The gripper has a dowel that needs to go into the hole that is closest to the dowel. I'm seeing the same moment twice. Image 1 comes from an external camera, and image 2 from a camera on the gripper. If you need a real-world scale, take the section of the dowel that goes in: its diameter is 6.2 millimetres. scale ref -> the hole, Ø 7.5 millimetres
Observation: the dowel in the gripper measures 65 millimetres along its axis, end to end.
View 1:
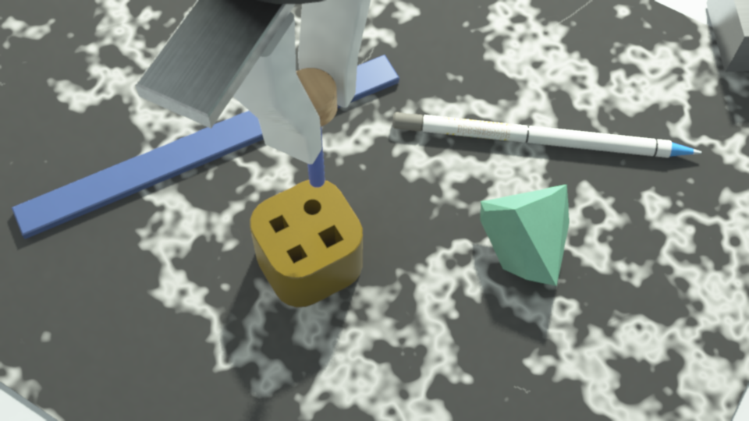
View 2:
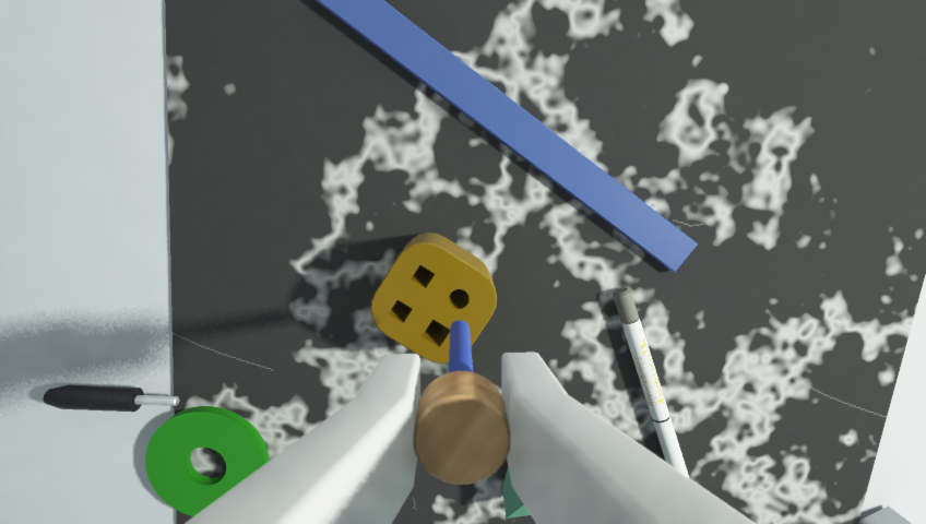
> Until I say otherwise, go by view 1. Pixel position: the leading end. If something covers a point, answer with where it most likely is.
(317,181)

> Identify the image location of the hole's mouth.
(312,207)

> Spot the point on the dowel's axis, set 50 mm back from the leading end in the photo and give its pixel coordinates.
(311,112)

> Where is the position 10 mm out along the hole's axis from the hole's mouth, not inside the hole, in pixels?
(311,195)

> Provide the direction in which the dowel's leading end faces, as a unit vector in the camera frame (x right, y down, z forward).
[-0.01, 0.46, 0.89]

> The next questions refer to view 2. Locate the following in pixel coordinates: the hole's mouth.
(459,299)

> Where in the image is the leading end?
(459,328)

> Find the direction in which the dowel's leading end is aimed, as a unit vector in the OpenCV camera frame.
[-0.01, -0.18, 0.98]

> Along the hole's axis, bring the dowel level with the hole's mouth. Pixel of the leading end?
(459,307)

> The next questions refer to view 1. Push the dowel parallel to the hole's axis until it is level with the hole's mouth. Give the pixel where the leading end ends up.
(319,210)

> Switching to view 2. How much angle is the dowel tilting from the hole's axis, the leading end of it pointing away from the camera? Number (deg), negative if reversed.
0

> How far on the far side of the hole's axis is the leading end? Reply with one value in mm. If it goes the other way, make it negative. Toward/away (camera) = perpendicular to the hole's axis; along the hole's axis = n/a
3.3

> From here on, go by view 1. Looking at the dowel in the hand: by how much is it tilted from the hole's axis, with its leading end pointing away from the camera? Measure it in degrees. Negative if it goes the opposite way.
0
